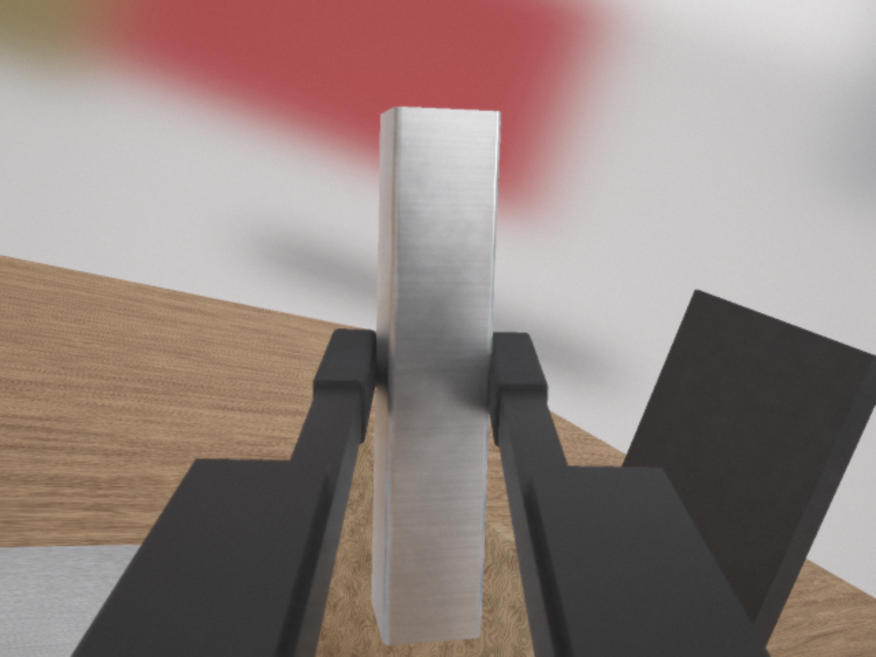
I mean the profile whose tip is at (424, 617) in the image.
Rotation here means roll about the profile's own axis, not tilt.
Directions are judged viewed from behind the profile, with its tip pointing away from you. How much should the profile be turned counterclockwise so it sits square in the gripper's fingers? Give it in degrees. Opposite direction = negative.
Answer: -11.6
